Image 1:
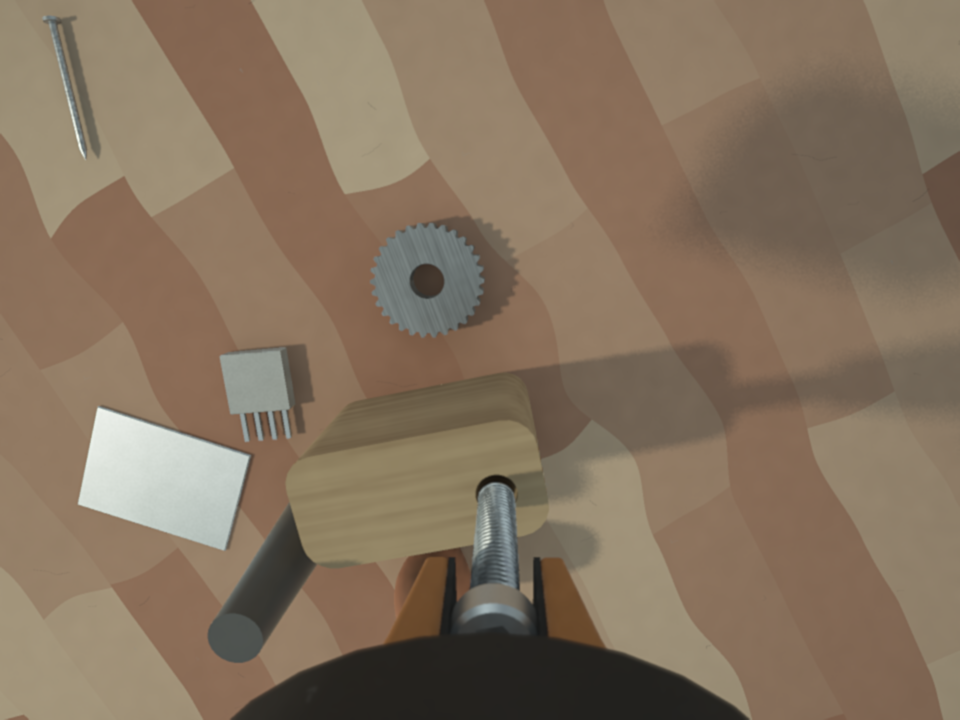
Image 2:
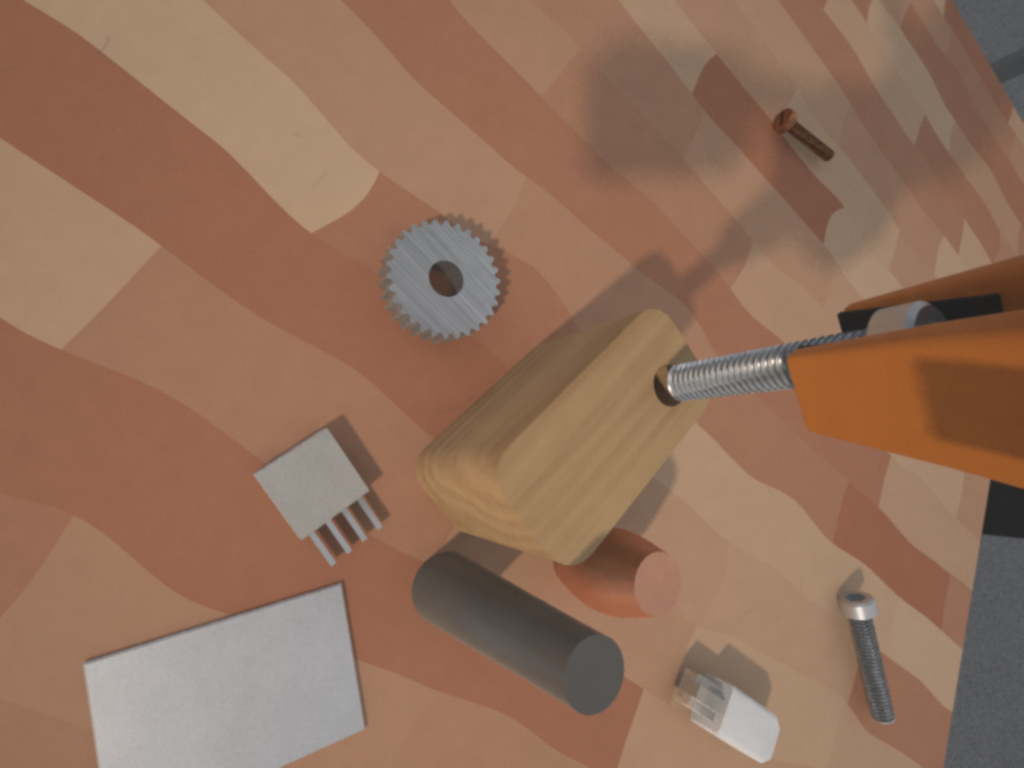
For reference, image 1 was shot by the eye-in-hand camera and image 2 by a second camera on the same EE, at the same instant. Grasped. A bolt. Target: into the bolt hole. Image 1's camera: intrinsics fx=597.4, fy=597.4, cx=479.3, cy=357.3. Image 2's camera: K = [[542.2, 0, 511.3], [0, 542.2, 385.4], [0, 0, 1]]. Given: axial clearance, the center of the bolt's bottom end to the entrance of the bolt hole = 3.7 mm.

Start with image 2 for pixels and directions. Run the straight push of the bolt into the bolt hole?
Yes. It's lined up and straight, so slide it straight in.
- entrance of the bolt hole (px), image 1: [496, 494]
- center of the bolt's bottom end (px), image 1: [496, 499]
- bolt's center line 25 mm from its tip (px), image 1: [495, 548]
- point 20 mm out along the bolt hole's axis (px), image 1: [496, 530]
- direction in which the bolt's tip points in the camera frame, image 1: [0.04, -0.20, 0.98]
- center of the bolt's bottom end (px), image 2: [679, 382]
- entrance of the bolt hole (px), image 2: [669, 385]
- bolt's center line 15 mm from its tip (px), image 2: [726, 375]
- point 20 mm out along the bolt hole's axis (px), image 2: [731, 376]
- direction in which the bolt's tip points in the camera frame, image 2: [-0.48, 0.11, 0.87]
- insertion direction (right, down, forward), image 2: [-0.48, 0.11, 0.87]
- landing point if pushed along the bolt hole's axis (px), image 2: [669, 384]
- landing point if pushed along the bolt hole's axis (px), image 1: [496, 493]
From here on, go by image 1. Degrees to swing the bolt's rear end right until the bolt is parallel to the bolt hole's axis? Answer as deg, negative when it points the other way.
0
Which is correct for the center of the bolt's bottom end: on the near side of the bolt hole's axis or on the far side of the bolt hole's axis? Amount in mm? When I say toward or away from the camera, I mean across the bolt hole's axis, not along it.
0 mm
